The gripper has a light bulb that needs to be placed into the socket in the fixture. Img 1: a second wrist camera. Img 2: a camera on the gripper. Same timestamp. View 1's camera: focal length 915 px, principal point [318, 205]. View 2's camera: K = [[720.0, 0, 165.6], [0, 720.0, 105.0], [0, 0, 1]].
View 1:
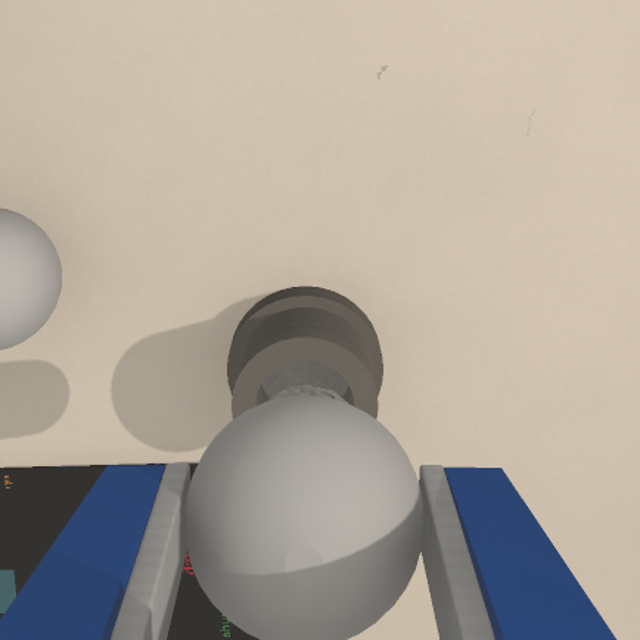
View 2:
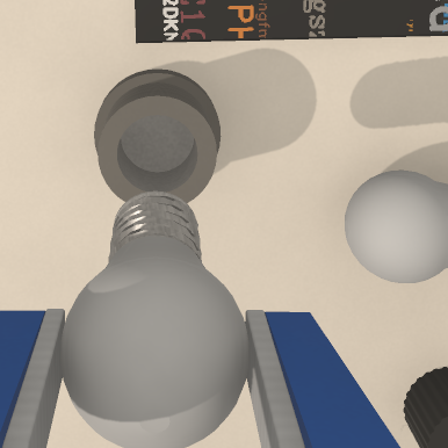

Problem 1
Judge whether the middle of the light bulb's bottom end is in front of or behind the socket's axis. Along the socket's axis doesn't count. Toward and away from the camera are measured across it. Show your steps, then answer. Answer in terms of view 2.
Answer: View 2: leading end at [155, 226], socket at [157, 154]
View 1: leading end at [306, 435], socket at [304, 407]
Let g be the gap along the axis, d the offset away from view 2's camera, and s the offset to the right in view 2
s ≈ -0.2 mm
In view 2 it looks 11.6 mm out along the axis: 0.26 g + 0.96 d = 11.6
In view 1 it looks 3.7 mm out along the axis: 0.4 g - 0.92 d = 3.7
Solving: g = 22.8 mm, d = 5.9 mm
Answer: behind

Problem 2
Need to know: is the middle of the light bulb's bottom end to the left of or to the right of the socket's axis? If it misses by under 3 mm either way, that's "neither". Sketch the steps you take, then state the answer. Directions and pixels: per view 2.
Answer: Leading end at [155, 226], socket at [157, 154]
Gap along the axis ≈ 22.5 mm
Pushed straight in, it lands at [155, 184]
Its miss has a component of 1.2 px to the left
Scale that way ≈ 5.23 px/mm
Offset = 1.2 / 5.23 = 0.2 mm
Answer: neither

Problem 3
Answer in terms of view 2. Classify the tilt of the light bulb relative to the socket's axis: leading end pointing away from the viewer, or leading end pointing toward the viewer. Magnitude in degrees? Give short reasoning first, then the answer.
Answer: If it were straight, the light bulb would be seen about 21° from end-on
It's seen about 31° from end-on
Its tail end leans 31 - 21 = 10° away from the viewer, so its leading end points toward the viewer
Answer: 10 deg toward
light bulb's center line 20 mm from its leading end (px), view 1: [305, 486]
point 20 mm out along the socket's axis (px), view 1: [304, 468]
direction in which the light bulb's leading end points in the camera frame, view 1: [-0.01, -0.02, 1.00]
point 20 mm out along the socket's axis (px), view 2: [157, 186]
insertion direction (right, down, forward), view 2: [-0.01, -0.20, 0.98]
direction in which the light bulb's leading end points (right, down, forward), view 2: [-0.01, -0.37, 0.93]
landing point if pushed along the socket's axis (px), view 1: [306, 370]
